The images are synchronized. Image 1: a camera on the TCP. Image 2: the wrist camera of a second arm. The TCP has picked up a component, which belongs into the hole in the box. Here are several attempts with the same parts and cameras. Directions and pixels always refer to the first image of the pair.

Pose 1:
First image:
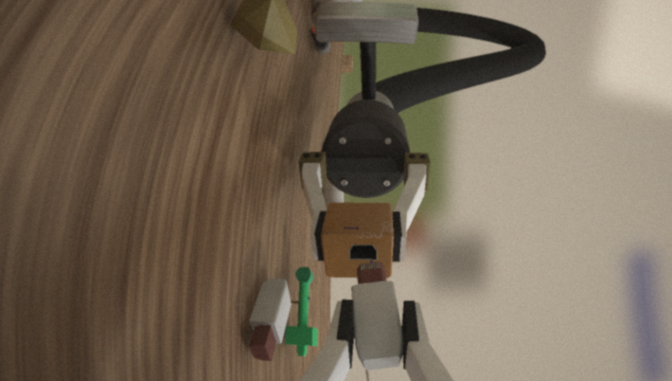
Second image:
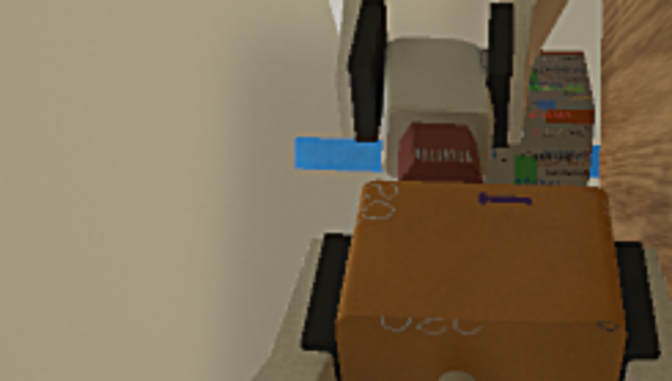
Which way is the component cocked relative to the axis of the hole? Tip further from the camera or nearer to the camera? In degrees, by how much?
7° nearer
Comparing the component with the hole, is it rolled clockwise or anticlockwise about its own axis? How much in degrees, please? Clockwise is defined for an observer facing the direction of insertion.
4° anticlockwise
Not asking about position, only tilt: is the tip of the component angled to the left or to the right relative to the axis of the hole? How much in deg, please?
6° left
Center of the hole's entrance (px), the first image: (363, 252)
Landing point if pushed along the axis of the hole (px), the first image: (371, 251)
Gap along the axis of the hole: 12 mm

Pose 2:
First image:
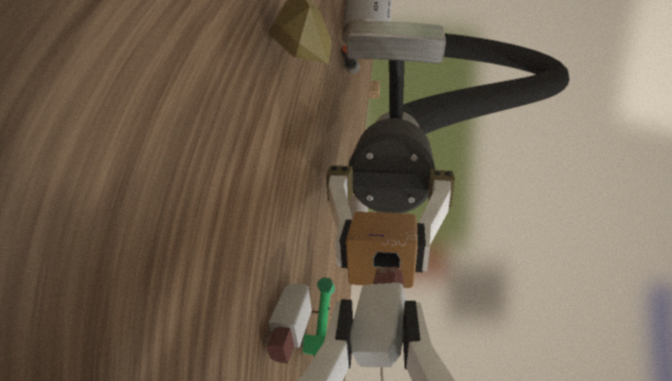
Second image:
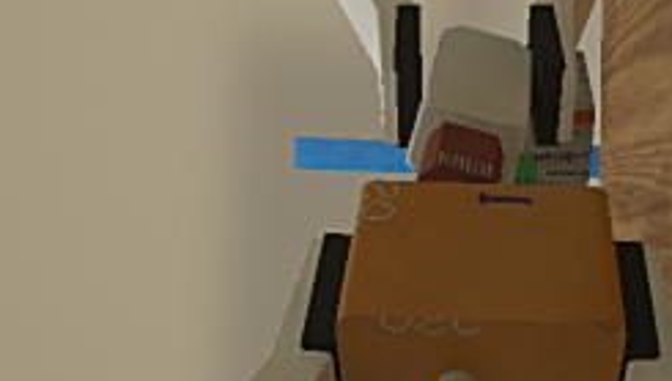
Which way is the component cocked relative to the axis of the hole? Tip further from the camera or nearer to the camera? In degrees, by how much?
4° nearer
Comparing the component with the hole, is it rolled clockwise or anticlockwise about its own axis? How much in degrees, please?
14° anticlockwise
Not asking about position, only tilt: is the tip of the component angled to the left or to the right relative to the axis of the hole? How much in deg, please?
4° right
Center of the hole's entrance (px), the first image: (386, 260)
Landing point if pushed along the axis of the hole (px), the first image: (390, 260)
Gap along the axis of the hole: 11 mm
